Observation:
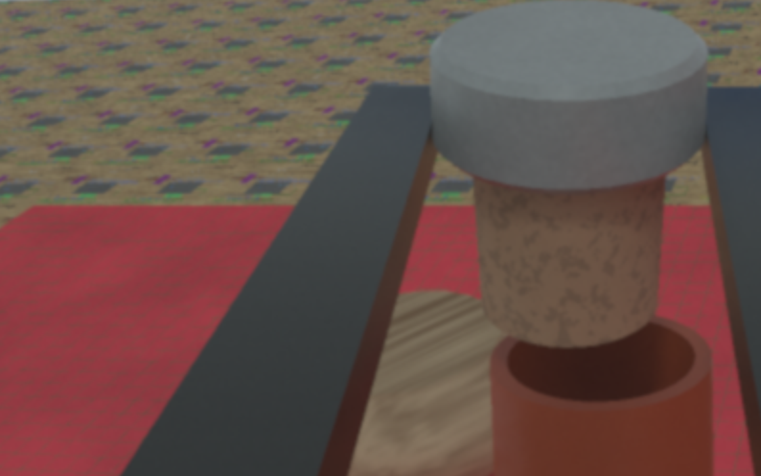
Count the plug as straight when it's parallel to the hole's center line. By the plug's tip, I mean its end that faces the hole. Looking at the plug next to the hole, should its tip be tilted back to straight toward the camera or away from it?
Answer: Its tip should be tilted back toward the camera.
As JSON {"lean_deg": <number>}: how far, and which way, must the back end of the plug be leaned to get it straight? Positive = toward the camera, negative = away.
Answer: {"lean_deg": -7}
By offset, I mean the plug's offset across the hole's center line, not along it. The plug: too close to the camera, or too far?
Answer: Too close
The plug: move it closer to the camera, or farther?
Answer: Farther
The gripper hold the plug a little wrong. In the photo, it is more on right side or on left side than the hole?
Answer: Left side
